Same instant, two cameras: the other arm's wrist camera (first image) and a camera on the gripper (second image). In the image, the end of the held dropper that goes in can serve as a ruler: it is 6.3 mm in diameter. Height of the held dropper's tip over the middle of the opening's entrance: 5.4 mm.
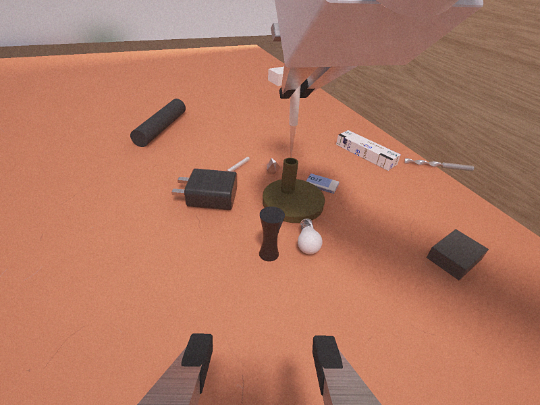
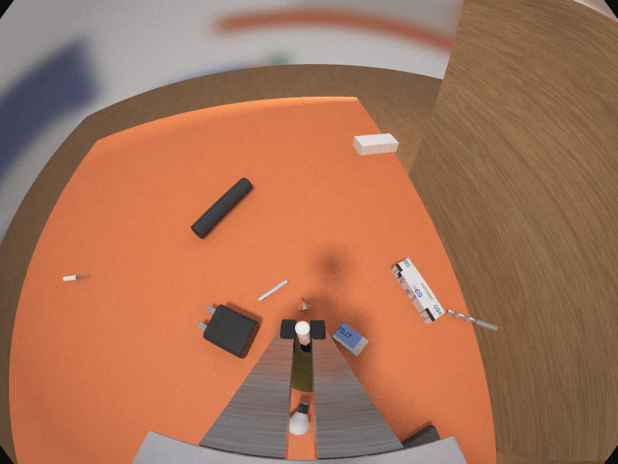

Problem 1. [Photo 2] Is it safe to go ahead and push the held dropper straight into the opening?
Yes. It's lined up and straight, so guide it straight in.
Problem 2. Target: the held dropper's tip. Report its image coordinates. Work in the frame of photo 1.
(290, 156)
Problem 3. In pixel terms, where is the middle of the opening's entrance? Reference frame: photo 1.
(291, 161)
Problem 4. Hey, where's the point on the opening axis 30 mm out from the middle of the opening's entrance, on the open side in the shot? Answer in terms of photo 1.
(294, 135)
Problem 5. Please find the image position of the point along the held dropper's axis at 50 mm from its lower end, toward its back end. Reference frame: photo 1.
(294, 110)
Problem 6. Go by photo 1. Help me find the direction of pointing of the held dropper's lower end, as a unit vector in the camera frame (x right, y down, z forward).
[-0.02, 0.78, 0.63]
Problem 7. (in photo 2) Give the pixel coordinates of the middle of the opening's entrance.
(306, 346)
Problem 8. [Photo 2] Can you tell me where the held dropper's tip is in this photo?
(305, 345)
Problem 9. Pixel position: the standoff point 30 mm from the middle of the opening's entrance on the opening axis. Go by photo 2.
(307, 342)
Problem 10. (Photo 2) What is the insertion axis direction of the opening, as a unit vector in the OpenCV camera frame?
[-0.02, 0.56, 0.82]
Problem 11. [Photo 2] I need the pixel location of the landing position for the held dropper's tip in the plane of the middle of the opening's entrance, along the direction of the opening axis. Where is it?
(305, 346)
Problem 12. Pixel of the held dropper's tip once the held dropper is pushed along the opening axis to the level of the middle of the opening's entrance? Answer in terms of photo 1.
(290, 161)
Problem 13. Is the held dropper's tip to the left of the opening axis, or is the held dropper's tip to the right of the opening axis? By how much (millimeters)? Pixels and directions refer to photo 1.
Left, 0.6 mm
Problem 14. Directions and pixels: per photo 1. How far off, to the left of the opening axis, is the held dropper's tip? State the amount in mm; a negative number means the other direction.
0.6
